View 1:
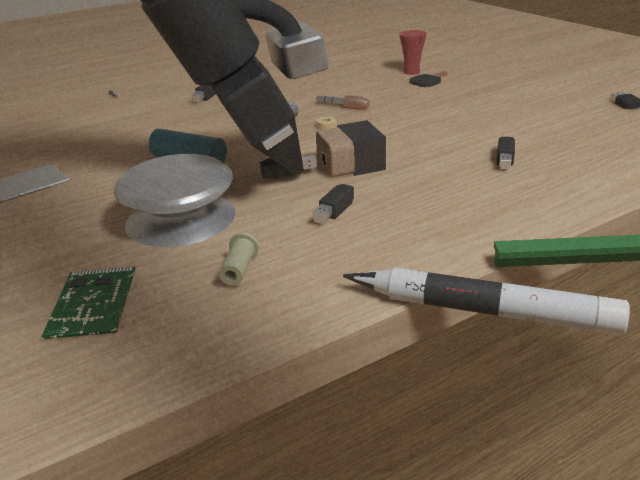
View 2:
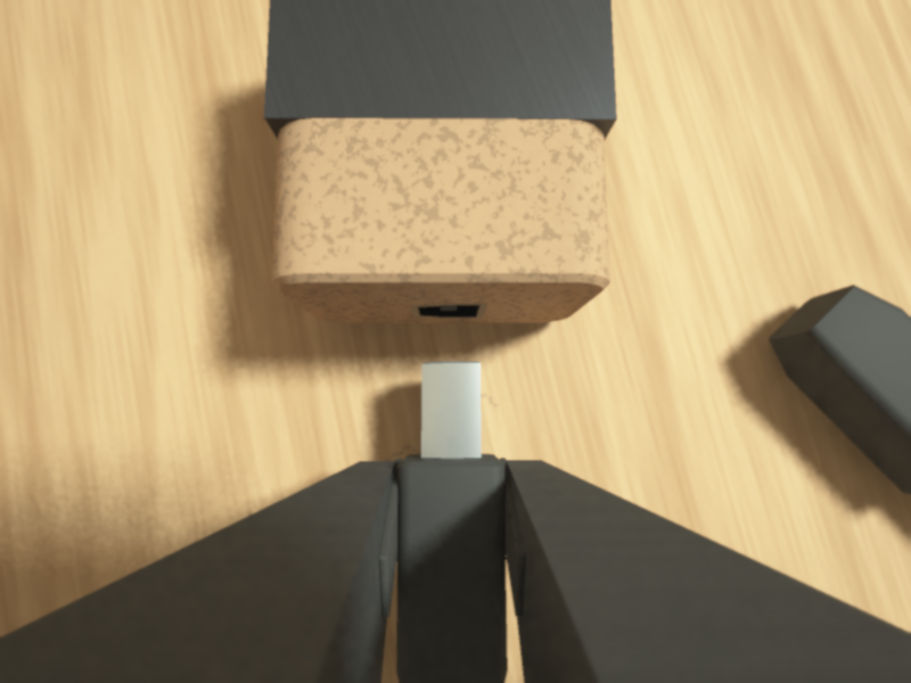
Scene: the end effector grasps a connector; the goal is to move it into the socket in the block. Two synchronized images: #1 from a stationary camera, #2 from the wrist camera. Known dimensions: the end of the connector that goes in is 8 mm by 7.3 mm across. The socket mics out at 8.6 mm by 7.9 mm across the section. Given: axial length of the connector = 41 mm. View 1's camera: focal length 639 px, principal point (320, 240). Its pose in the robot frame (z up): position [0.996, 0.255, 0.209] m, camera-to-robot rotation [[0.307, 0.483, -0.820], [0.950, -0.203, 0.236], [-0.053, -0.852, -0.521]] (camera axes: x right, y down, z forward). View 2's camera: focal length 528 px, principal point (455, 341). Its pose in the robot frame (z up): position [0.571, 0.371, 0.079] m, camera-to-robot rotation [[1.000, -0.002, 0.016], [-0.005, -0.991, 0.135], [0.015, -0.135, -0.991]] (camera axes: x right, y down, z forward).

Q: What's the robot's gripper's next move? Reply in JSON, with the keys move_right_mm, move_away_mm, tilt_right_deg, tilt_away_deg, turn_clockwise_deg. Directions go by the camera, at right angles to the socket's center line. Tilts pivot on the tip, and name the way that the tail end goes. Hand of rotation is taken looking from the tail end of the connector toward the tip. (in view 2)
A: {"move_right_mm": -0.3, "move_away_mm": 0.0, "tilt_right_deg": 0, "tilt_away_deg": 0, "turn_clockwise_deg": 0}
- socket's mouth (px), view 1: (324, 158)
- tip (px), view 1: (315, 160)
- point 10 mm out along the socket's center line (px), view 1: (311, 160)
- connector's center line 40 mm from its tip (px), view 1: (263, 169)
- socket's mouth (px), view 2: (448, 311)
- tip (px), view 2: (450, 364)
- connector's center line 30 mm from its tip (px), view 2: (451, 605)
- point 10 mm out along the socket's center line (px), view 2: (448, 386)
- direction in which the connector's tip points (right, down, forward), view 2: [0.00, -0.99, 0.13]
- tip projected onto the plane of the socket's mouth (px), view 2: (450, 311)
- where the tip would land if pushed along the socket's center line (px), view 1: (324, 158)

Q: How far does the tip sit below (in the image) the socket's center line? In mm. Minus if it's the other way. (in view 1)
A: 0
